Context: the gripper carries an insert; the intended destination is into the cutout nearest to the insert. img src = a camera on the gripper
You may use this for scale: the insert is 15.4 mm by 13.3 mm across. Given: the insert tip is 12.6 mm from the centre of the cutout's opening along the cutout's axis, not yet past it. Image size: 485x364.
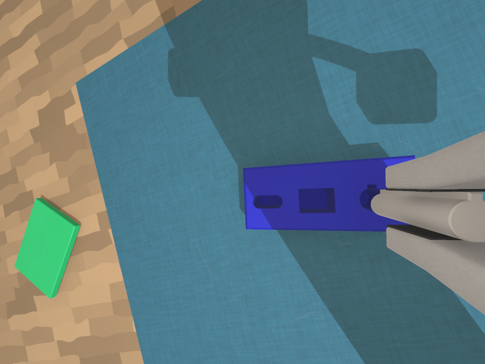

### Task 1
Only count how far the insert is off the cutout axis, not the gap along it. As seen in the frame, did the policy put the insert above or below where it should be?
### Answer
Below
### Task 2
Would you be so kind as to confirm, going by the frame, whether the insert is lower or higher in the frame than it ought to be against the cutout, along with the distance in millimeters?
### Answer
Lower, 2.1 mm
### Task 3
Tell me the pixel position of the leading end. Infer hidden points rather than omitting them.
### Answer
(383, 204)
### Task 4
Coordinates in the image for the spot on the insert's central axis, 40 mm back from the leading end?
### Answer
(447, 215)
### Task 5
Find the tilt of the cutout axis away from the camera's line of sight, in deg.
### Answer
24°
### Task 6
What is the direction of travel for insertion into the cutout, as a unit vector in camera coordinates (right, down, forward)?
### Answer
[0.25, 0.00, 0.97]
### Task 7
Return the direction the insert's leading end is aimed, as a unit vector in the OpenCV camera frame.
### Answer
[0.25, 0.01, 0.97]
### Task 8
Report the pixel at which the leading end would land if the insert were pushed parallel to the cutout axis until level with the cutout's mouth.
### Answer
(372, 202)
